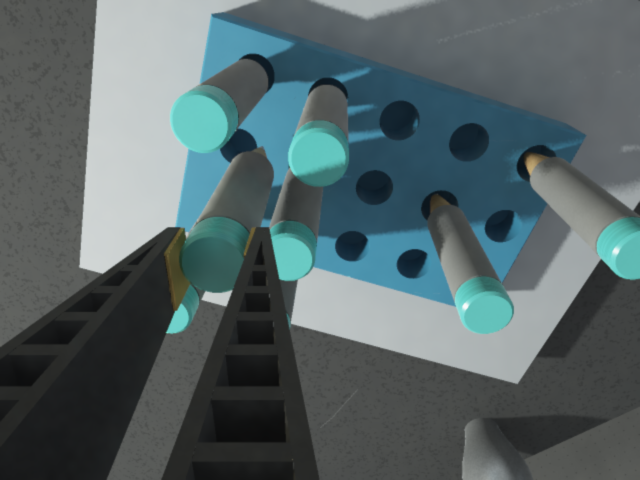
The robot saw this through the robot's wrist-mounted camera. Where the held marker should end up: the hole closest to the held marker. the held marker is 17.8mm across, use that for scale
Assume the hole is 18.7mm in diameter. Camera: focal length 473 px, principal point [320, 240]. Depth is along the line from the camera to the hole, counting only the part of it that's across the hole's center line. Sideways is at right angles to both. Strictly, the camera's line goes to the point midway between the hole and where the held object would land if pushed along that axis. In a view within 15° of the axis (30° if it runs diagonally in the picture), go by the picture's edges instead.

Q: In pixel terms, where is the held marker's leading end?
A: [262, 147]

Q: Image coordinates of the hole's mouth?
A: [238, 147]

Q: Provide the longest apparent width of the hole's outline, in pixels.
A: 39 px

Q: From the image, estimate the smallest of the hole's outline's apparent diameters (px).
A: 36 px

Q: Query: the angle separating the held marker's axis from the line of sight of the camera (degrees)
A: 16 deg

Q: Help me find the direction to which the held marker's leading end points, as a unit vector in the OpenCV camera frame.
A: [0.00, -0.44, 0.90]

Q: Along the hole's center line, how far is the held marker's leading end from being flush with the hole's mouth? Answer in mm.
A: 10.6 mm

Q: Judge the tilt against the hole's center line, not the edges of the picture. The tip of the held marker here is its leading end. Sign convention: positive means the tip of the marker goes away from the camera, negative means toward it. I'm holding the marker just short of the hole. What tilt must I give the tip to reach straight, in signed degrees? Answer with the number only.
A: -3

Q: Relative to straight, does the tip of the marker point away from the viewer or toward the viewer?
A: away

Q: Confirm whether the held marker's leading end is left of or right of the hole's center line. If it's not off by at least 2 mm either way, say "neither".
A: right

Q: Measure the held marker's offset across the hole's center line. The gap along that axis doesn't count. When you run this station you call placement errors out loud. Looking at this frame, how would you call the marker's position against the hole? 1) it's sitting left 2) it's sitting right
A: 2

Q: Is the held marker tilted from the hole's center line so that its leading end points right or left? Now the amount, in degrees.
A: left, 1 deg

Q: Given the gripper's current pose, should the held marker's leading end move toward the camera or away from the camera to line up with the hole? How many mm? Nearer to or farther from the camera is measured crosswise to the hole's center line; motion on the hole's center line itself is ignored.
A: away, 10.0 mm
